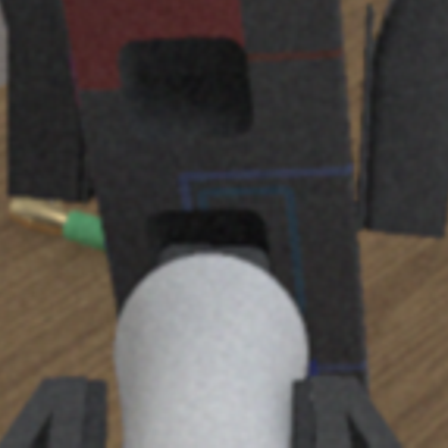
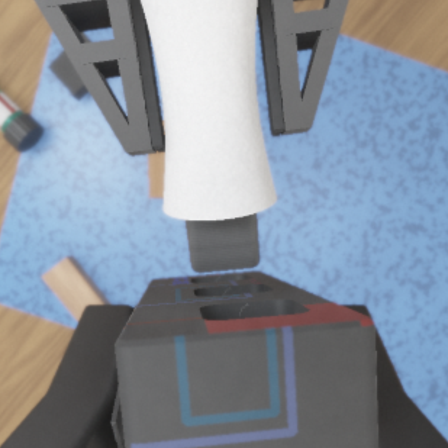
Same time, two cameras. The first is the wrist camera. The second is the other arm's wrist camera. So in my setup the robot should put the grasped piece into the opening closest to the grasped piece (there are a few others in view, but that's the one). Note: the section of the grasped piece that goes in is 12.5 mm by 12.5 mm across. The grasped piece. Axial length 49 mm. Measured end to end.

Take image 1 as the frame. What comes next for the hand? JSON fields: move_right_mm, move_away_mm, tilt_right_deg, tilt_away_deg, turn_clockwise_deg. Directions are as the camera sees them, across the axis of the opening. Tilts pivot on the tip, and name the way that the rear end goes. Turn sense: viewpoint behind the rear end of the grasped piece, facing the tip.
{"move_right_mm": -0.8, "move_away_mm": 0.0, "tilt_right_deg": -1, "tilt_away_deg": 18, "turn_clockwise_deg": -6}
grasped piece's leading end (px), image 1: [213, 296]
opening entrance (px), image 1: [209, 254]
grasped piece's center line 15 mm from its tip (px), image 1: [209, 378]
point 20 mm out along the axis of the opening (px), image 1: [198, 406]
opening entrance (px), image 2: [231, 289]
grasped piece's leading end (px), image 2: [225, 258]
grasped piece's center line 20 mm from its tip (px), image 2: [214, 148]
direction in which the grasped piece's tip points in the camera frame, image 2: [0.09, 0.90, 0.43]
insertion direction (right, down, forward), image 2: [0.07, 0.99, 0.13]
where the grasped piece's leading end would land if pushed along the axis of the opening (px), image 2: [227, 290]
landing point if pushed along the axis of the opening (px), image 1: [215, 255]
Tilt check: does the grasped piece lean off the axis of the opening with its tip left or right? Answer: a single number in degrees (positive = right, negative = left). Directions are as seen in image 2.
1.4
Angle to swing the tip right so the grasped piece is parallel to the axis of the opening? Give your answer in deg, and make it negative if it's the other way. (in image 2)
-1.4
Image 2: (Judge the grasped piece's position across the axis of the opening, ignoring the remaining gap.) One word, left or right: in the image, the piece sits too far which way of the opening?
left
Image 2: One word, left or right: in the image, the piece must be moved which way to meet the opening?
right
